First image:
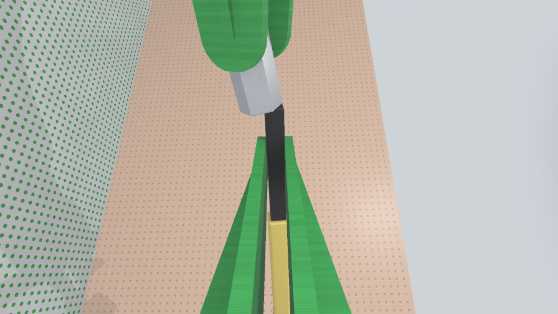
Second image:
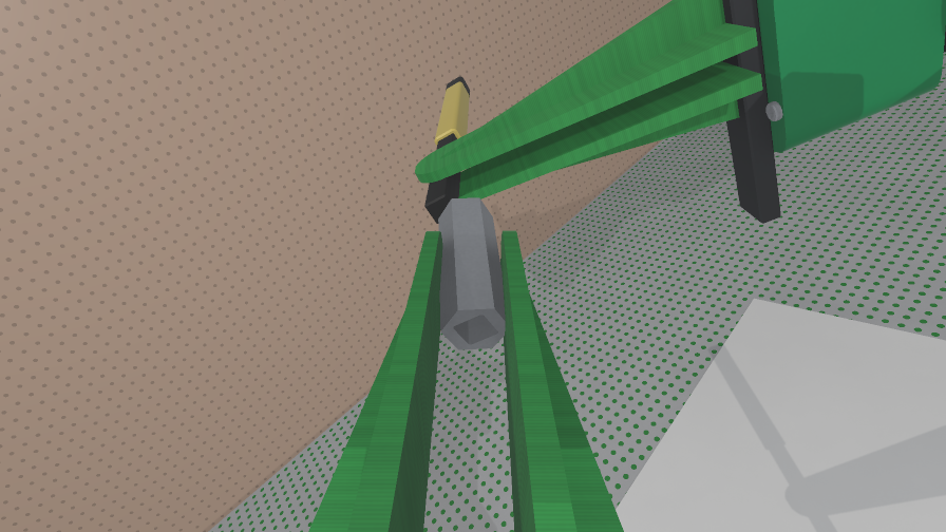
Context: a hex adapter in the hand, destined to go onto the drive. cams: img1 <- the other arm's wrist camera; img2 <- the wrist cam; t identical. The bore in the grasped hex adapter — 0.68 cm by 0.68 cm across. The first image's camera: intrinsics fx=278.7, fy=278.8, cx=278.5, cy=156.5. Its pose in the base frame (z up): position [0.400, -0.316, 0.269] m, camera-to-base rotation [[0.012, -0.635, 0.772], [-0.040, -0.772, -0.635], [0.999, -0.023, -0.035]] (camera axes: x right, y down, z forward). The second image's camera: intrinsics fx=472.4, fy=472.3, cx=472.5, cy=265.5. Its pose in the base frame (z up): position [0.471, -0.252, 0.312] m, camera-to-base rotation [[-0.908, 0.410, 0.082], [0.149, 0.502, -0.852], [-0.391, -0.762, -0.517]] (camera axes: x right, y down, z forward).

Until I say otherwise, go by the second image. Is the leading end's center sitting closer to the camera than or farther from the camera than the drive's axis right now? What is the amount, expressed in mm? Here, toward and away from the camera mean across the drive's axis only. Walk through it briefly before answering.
The second image: leading end at [465, 217], drive at [441, 210]
The first image: leading end at [261, 107], drive at [273, 105]
Let g be the gap along the axis, d the offset away from the second image's camera, and s the offset to the right in the second image
s ≈ 6.3 mm
In the second image it looks 0.8 mm out along the axis: 0.46 g + 0.89 d - 0.05 s = 0.8
In the first image it looks -0.5 mm out along the axis: 0.94 g + 0.17 d - 0.28 s = -0.5
Solving: g = 1.2 mm, d = 0.6 mm
Final answer: farther, 0.6 mm
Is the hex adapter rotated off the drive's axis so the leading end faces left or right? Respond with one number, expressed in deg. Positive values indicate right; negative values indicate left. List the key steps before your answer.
Leading end at [465, 217]
30 mm back along its center line: [473, 304]
If it were straight, that would be at [462, 288]
The difference has a component of 13.4 px right
At about 4.95 px/mm, that's 13.4 / 4.95 = 2.7 mm
Its rear end leans asin(2.7 / 30) = 5° that way, so its leading end points left
Final answer: -5
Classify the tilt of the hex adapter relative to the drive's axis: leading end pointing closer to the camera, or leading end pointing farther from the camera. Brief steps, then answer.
If it were straight, the hex adapter would be seen about 28° from end-on
It's seen about 37° from end-on
Its rear end leans 37 - 28 = 9° farther from the camera, so its leading end points closer to the camera
Final answer: closer
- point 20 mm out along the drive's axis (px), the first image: [271, 41]
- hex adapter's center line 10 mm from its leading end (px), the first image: [254, 76]
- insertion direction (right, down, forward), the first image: [0.03, 0.87, 0.50]
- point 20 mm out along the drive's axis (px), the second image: [435, 252]
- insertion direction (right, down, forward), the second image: [0.01, -0.56, 0.83]
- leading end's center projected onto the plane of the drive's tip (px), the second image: [465, 215]
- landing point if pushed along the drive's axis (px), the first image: [261, 111]
